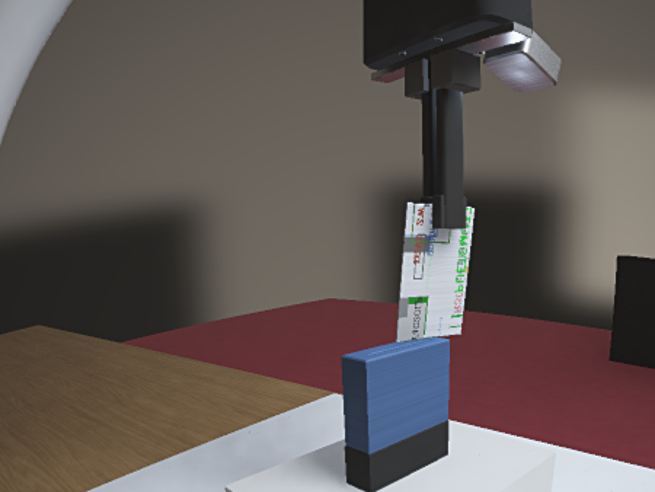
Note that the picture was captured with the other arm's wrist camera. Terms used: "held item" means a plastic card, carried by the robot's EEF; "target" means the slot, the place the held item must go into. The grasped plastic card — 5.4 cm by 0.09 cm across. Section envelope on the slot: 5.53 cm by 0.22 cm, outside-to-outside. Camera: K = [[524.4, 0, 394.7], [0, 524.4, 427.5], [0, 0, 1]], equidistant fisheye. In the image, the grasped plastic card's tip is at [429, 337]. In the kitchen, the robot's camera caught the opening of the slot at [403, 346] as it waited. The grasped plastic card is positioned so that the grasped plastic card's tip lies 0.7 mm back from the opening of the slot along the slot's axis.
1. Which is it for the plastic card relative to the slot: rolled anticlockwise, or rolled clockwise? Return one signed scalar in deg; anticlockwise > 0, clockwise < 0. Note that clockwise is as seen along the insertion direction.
-11
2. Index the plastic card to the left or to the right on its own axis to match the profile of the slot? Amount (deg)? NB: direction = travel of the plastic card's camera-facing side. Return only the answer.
11° right
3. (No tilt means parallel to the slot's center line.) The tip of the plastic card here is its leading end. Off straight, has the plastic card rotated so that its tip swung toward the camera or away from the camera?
Away from the camera
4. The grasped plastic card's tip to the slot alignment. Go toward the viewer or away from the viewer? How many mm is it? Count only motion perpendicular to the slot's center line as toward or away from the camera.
Can't tell exactly from this view: probably between 37 mm toward and 20 mm toward. I'd look again from closer, or from another side.
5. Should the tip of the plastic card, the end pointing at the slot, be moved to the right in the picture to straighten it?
Yes
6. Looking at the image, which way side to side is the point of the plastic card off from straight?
Left
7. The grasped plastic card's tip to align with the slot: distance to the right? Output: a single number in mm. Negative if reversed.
-17
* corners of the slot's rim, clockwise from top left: [369, 353], [430, 338], [432, 339], [372, 354]
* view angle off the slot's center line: 77°
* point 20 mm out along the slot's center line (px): [402, 313]
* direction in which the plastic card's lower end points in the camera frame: [-0.07, 0.89, 0.44]
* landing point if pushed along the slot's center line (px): [429, 338]
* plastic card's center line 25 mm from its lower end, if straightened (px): [429, 299]
